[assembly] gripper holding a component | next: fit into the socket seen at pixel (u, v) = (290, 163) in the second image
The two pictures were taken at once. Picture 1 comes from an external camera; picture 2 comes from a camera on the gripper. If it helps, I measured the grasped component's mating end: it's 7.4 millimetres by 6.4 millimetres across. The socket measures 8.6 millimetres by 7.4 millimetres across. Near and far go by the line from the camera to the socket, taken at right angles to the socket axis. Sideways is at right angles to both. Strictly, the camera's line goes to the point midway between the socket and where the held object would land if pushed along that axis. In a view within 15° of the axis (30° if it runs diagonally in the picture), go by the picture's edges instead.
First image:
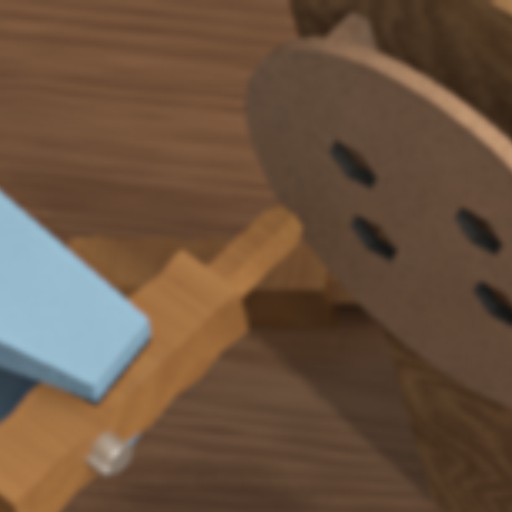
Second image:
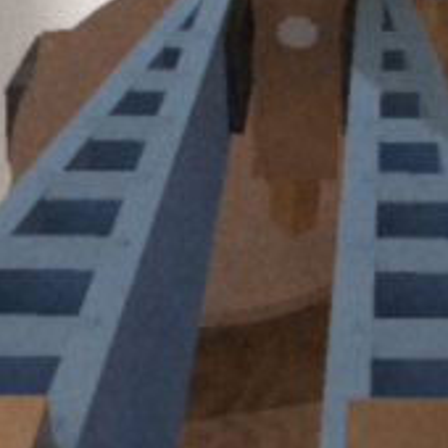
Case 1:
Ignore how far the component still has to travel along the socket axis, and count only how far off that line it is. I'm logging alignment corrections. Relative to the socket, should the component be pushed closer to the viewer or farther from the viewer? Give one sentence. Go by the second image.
It should be pushed farther from the viewer.
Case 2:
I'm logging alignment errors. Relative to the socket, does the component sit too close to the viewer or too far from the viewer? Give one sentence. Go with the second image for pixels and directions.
It sits too close to the viewer.
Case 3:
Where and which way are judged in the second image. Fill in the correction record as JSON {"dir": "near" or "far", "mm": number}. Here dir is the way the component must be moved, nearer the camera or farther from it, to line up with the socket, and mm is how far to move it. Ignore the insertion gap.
{"dir": "far", "mm": 12.5}
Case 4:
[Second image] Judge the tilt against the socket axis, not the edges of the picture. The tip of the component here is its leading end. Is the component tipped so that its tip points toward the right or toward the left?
Its tip points toward the left.
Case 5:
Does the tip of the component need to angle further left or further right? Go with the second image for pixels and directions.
Further right
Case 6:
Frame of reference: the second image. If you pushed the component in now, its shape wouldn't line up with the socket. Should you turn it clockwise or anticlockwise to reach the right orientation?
Turn it anticlockwise.
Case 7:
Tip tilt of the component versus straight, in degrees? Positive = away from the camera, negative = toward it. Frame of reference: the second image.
+3°
